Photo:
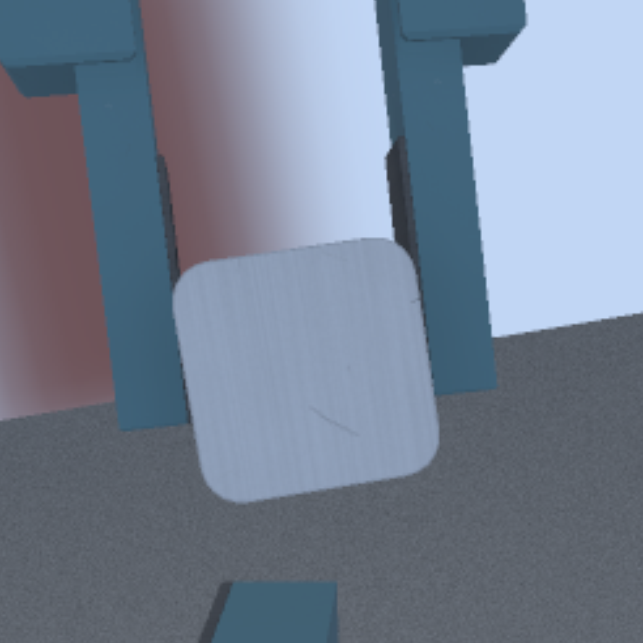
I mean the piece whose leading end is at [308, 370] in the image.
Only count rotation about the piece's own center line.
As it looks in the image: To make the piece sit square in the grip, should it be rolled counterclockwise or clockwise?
clockwise

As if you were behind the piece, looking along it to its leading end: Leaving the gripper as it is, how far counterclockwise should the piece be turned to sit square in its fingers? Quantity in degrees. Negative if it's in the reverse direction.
3
